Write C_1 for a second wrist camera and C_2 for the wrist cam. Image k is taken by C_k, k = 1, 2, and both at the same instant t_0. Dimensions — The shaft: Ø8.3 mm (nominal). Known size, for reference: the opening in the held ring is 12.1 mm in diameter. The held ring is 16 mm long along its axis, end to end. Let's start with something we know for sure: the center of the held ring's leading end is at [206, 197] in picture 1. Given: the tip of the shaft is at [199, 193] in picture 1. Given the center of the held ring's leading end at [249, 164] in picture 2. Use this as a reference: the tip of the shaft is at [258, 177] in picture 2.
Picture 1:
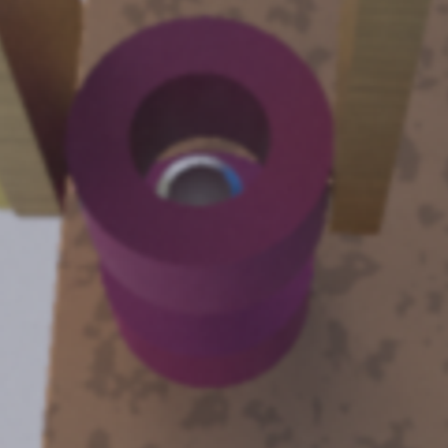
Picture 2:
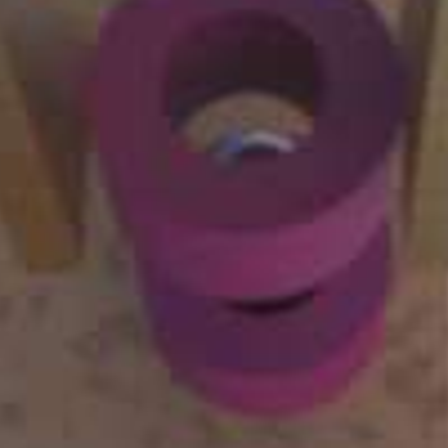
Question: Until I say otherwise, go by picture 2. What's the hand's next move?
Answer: It's lined up and straight, so guide it straight on.
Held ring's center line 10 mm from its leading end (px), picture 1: [202, 160]
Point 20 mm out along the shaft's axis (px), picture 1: [190, 114]
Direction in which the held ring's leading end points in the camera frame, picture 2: [0.00, 0.20, 0.98]
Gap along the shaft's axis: 1 mm
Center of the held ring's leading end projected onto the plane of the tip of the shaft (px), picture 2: [249, 168]
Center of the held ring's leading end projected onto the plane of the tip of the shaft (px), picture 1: [206, 201]
